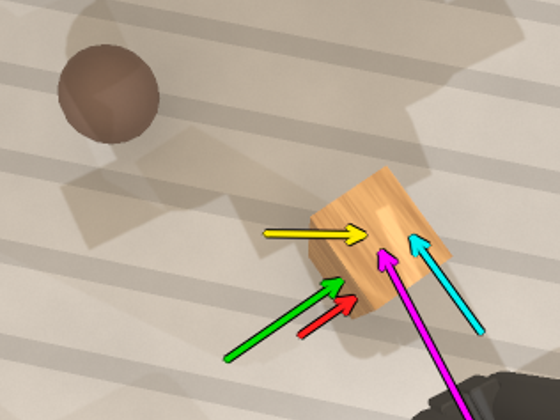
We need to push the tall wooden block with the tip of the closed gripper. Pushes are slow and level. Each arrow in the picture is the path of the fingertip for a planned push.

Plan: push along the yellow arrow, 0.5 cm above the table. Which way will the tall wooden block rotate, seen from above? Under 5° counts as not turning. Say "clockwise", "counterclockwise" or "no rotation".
clockwise
